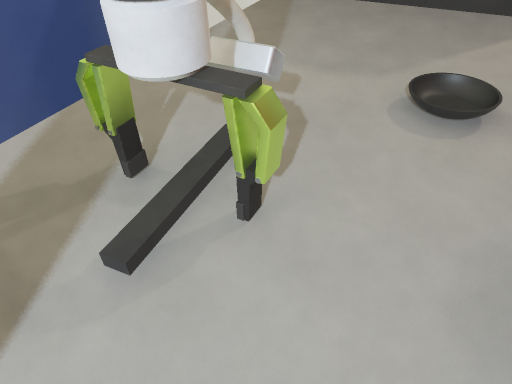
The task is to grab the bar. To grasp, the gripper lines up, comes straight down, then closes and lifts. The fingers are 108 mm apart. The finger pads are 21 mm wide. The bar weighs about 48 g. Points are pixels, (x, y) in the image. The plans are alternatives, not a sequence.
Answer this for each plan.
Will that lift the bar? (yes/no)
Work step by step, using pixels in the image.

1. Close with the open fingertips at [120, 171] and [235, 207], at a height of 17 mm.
Way in: clear.
Between the pads: nothing. They close 4 mm short of it.
Answer: no

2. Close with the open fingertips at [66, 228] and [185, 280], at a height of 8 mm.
Way in: clear.
The fingers overlap it by 5 mm from their tips.
Width at the pads: 22 mm
Once gripped, the pads press on it head-on.
Weight: about 48 g
Center of mass: [186, 185], 83 mm horizontally from the middle of where it's gripped
The pads can hold that.
Answer: yes

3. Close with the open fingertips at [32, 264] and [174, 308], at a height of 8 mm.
Way in: clear.
Between the pads: nothing. They close 7 mm to the side of it.
Answer: no
